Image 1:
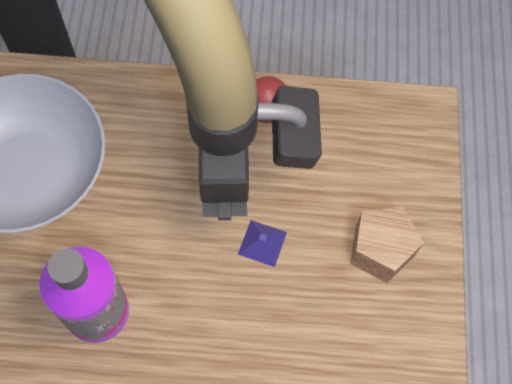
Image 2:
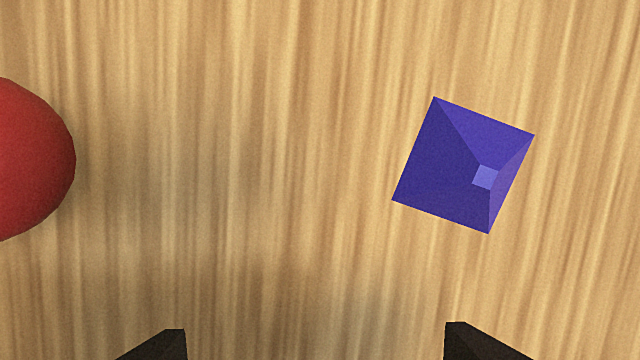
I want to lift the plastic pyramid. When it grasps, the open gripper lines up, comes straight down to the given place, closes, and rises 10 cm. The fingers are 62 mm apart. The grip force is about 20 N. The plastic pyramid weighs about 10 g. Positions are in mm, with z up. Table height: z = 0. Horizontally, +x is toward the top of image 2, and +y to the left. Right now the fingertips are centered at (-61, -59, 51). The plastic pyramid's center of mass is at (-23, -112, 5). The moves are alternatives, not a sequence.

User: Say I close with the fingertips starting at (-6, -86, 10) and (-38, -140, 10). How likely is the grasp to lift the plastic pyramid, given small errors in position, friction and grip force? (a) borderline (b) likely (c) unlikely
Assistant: c

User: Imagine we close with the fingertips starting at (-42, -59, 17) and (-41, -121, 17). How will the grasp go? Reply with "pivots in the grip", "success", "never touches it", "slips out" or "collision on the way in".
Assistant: never touches it

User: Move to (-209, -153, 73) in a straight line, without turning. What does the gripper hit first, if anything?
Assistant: The bottle
